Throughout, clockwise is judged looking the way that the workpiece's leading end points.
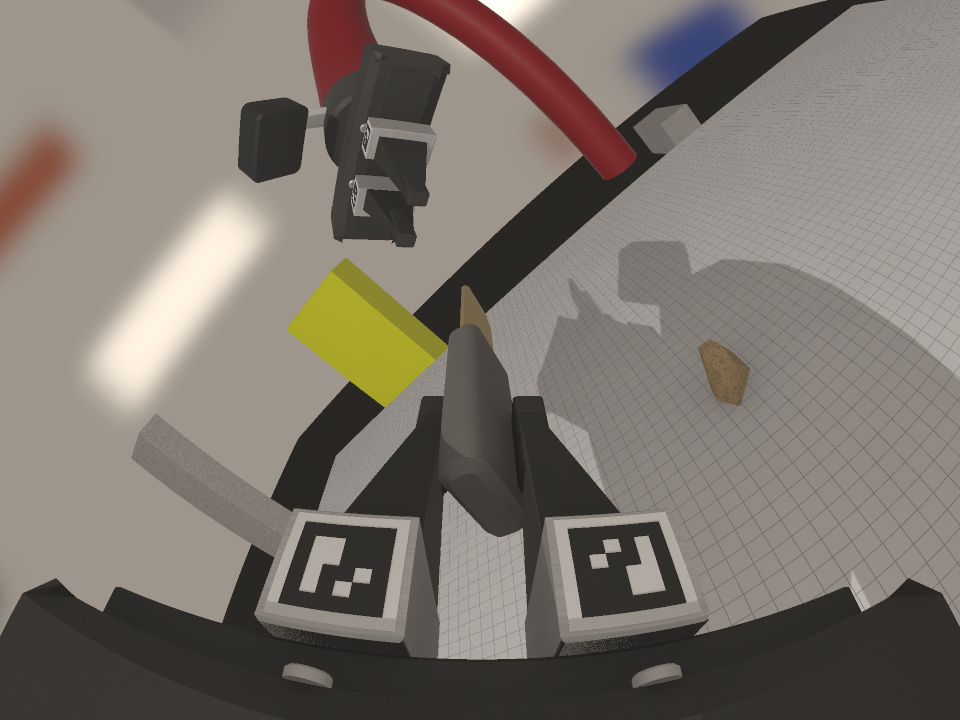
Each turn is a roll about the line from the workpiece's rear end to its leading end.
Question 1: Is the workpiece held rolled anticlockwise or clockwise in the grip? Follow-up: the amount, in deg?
29.0° anticlockwise
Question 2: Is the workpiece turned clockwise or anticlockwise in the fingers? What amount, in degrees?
29.0° anticlockwise
